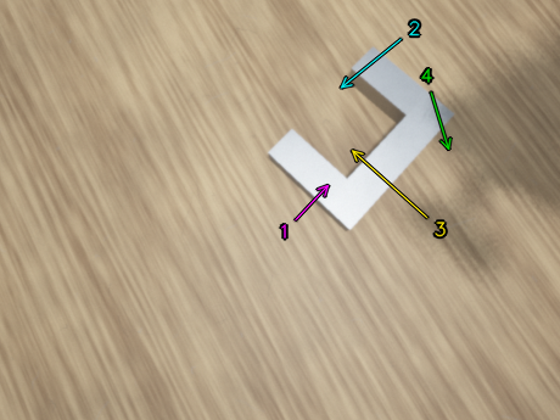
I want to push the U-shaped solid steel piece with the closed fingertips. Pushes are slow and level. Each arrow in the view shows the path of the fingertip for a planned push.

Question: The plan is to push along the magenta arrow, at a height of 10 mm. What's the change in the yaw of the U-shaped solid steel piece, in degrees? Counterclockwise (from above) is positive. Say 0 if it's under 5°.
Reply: 0
